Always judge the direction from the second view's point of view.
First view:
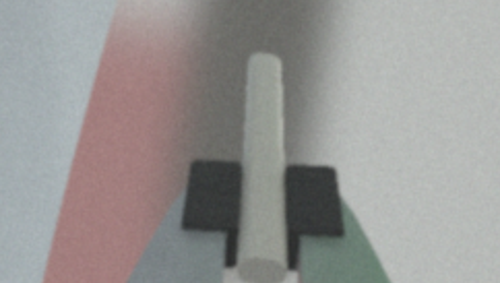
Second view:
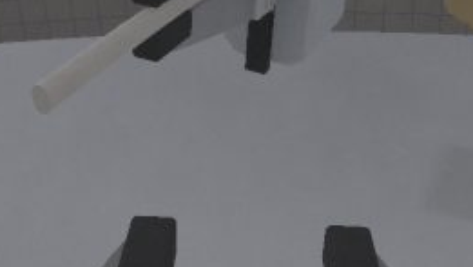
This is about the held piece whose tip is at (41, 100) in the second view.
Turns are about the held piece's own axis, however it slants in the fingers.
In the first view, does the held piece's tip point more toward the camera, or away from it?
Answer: Away
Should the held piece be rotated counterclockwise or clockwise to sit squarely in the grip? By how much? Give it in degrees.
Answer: Clockwise, 6°
